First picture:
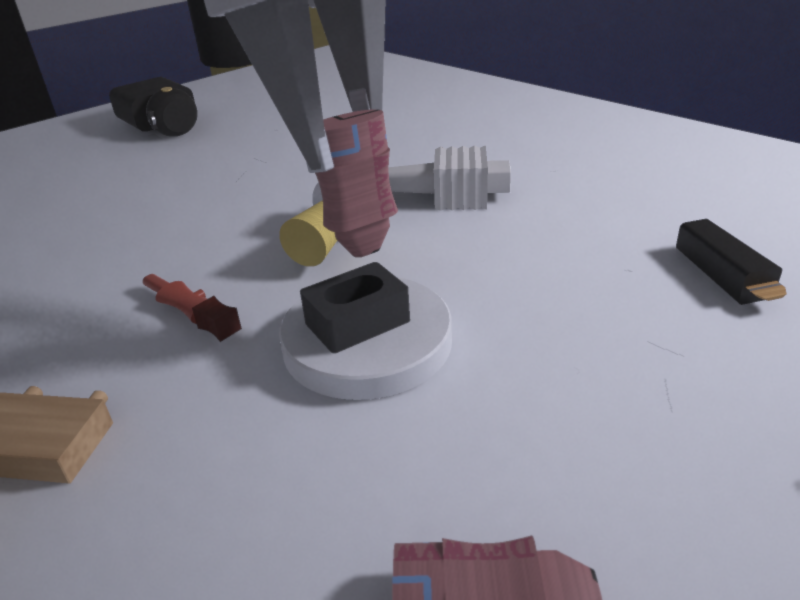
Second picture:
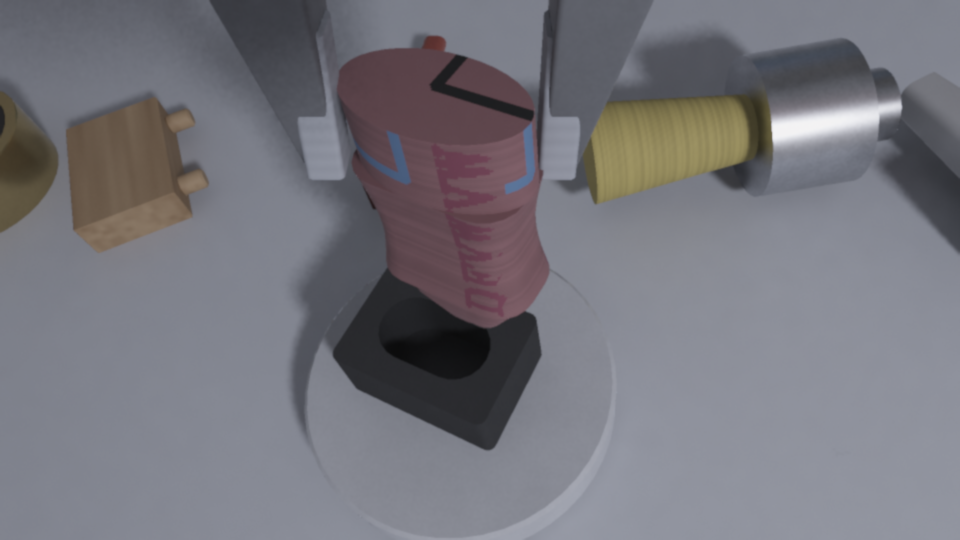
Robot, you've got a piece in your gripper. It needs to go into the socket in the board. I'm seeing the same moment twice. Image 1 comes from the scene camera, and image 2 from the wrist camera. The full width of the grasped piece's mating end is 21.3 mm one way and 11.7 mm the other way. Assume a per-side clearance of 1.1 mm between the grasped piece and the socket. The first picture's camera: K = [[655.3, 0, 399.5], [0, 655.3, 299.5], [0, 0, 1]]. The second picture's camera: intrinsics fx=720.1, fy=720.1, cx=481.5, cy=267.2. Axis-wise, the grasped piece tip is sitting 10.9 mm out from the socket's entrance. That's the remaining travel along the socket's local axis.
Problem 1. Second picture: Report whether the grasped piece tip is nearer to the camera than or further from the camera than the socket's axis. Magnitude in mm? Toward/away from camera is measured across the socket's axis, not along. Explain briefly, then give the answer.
The second picture: tip at (475, 309), socket at (433, 336)
The first picture: tip at (366, 251), socket at (353, 289)
Let g be the gap along the axis, d the offset away from the second picture's camera, and s the offset to the right in the second picture
s ≈ 9.3 mm
In the second picture it looks 1.5 mm out along the axis: 0.48 g + 0.88 d - 0.06 s = 1.5
In the first picture it looks 13.3 mm out along the axis: 0.84 g + 0.17 d + 0.52 s = 13.3
Solving: g = 10.8 mm, d = -3.5 mm
Answer: Nearer, 3.5 mm

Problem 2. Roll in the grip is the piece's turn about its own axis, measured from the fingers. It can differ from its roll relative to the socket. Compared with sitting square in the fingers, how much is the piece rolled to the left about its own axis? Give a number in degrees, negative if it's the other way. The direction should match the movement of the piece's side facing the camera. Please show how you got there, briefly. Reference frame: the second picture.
Across its tip, its midline runs from (450, 298) to (501, 320)
Square in the fingers, that would run from (446, 311) to (505, 307)
So it's rolled about 31° to the left
Answer: 31

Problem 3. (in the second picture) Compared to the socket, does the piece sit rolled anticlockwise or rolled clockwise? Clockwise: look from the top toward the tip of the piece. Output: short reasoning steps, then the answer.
Across its tip, its midline runs from (450, 298) to (501, 320)
Matched to the socket, that would run from (450, 299) to (502, 319)
So it's rolled about 2° clockwise
Answer: Clockwise

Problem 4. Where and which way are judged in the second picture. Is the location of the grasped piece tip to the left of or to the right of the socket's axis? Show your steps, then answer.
Tip at (475, 309), socket at (433, 336)
Gap along the axis ≈ 10.9 mm
Pushed straight in, it lands at (483, 335)
Its miss has a component of 47.5 px to the right
Scale that way ≈ 5.13 px/mm
Offset = 47.5 / 5.13 = 9.3 mm
Answer: Right

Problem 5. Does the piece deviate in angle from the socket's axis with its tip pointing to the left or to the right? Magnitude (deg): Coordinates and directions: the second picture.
Left, 3°

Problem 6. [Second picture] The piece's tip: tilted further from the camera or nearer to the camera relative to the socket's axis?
Nearer

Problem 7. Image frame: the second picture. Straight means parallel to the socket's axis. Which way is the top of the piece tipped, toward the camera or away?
away
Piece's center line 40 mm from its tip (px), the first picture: (349, 148)
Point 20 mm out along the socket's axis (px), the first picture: (348, 242)
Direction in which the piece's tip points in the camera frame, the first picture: [0.12, 0.85, 0.50]
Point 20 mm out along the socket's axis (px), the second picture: (411, 285)
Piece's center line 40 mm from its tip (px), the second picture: (442, 149)
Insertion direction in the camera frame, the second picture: [0.13, 0.52, 0.84]
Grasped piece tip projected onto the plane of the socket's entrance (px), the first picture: (368, 276)
